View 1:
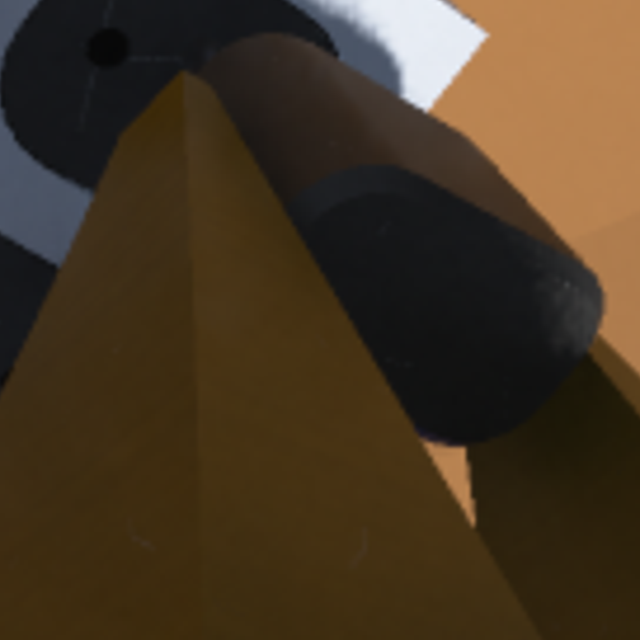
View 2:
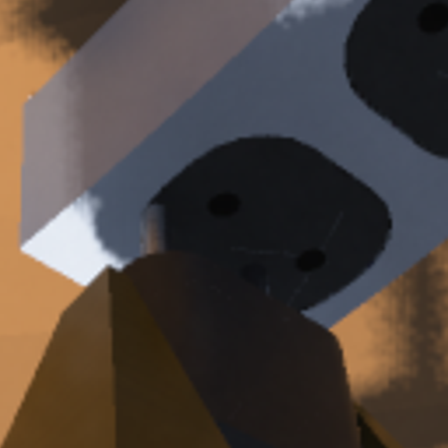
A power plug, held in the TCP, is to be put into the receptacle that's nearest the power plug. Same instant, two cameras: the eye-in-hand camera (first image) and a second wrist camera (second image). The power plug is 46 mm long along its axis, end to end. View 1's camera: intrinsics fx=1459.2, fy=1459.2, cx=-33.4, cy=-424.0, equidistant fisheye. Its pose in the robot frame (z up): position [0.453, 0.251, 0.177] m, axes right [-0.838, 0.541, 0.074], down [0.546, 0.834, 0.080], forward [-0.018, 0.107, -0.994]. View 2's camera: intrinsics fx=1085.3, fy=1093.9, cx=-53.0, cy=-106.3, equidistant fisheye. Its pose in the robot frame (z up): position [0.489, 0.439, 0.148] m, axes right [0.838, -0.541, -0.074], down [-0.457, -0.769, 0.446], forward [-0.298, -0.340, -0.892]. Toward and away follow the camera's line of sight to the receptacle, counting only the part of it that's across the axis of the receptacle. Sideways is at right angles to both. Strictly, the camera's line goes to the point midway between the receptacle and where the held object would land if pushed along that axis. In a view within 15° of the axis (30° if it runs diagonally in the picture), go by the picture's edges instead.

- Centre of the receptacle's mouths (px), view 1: [175, 92]
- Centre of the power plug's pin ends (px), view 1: [267, 90]
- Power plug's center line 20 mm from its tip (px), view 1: [328, 179]
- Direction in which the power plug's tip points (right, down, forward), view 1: [-0.11, -0.11, 0.99]
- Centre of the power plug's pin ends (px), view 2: [204, 243]
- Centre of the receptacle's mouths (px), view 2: [268, 233]
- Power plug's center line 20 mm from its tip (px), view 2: [215, 346]
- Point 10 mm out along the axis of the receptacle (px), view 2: [279, 283]
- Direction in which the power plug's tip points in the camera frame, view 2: [0.11, -0.41, 0.90]
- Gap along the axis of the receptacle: 2 mm
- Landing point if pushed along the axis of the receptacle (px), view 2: [203, 234]
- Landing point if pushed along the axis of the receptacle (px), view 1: [262, 84]
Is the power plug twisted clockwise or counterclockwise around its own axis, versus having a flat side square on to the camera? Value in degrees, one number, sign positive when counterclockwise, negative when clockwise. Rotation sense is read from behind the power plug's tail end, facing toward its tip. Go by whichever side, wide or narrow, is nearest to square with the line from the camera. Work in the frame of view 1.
21
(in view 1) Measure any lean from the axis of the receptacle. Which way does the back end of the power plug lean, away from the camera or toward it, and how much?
Away from the camera, 3 degrees.
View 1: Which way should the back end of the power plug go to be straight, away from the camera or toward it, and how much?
Toward the camera, 3 degrees.
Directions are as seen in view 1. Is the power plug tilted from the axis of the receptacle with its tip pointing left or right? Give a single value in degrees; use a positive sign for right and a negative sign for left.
-1
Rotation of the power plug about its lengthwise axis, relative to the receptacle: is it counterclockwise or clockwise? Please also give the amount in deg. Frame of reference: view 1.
2 deg counterclockwise
